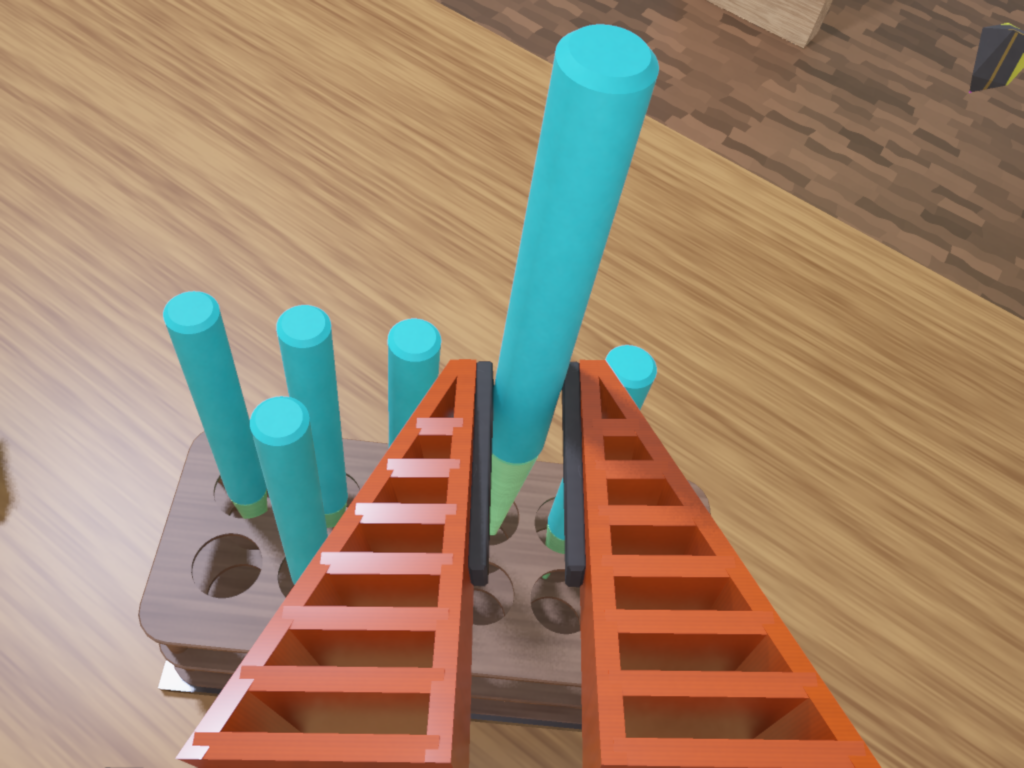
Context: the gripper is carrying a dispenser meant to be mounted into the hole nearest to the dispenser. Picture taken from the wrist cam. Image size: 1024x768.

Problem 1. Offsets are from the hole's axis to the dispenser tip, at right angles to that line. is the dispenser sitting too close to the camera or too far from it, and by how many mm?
too close to the camera, 2.8 mm

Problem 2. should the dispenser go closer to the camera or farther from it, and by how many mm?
farther from the camera, 2.8 mm

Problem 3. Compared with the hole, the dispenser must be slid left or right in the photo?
Right
